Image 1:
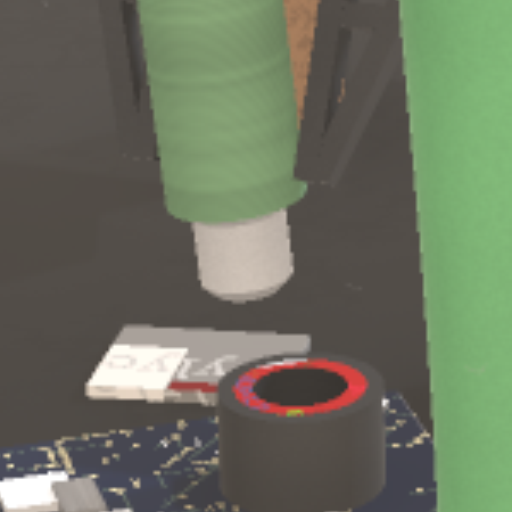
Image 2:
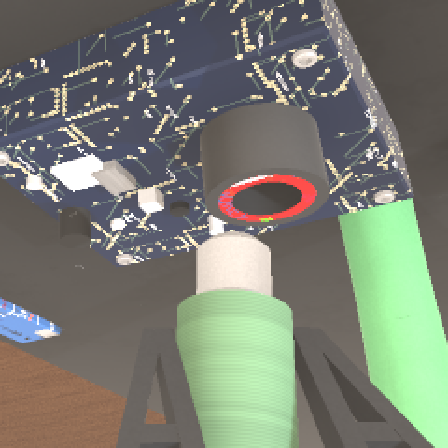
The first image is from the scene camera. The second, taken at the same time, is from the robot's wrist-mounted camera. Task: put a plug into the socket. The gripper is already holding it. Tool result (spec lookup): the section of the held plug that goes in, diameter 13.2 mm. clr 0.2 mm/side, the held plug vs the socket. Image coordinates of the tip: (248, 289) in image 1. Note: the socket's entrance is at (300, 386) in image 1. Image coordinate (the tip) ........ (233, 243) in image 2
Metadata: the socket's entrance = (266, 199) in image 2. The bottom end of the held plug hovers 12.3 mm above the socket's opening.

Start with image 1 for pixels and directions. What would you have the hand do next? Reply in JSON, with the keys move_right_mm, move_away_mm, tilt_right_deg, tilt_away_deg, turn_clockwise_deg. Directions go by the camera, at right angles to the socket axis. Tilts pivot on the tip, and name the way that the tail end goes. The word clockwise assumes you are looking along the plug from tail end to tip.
{"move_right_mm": 6.9, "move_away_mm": -7.4, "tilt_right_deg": 5, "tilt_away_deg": -2, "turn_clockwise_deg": 0}
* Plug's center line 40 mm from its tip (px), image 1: (213, 19)
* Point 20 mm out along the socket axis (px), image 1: (296, 256)
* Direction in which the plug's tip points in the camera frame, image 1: [0.18, 0.87, 0.47]
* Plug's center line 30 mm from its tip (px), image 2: (234, 402)
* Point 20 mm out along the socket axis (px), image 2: (280, 292)
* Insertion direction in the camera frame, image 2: [0.03, -0.85, 0.52]
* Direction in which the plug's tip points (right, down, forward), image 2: [0.12, -0.84, 0.52]
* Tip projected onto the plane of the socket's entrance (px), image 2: (226, 186)
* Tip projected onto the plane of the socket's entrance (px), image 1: (251, 367)
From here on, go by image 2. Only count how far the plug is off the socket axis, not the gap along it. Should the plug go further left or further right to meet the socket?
right
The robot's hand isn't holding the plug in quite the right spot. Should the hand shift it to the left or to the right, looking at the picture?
It should shift it to the right.
